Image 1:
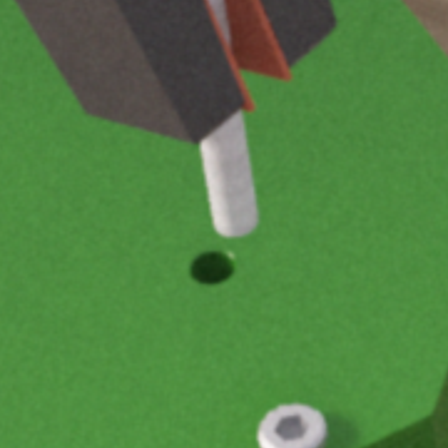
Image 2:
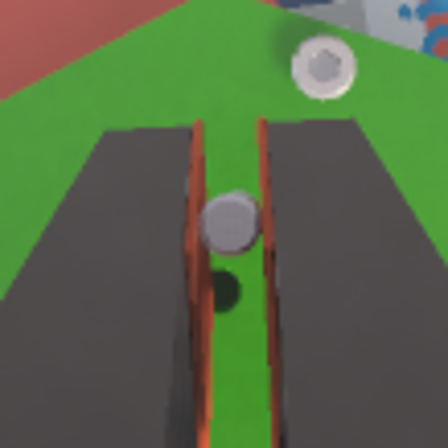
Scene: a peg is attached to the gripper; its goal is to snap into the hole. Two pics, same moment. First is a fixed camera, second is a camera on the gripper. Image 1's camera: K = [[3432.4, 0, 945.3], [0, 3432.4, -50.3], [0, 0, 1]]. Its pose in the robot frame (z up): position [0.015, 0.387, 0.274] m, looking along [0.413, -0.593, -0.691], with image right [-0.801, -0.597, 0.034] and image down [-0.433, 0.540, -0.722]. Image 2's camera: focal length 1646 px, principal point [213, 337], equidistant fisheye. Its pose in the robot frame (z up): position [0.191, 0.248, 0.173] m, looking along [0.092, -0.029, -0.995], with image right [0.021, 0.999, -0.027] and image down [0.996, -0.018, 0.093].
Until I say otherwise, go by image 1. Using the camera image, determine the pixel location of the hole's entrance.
[212, 266]

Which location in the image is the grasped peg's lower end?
[236, 223]

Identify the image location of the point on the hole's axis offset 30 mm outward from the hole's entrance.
[176, 57]

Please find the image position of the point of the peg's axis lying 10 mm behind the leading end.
[225, 152]

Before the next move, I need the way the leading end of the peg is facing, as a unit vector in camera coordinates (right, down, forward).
[-0.03, 0.72, 0.69]

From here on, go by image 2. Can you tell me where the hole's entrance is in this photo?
[218, 291]

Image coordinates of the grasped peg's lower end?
[238, 214]

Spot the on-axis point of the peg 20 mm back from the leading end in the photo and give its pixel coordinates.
[234, 218]

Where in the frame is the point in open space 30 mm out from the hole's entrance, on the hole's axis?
[209, 315]

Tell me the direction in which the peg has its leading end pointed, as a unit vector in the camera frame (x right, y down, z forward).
[0.03, -0.09, 1.00]

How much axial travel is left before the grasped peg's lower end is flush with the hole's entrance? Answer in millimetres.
14.0 mm

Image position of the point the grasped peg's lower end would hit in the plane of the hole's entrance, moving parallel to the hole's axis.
[239, 211]

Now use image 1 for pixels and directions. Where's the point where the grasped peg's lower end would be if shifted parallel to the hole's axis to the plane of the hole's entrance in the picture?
[252, 317]

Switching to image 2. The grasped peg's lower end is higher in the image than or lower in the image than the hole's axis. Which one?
higher

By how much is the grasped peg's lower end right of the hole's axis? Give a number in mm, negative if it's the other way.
2.1
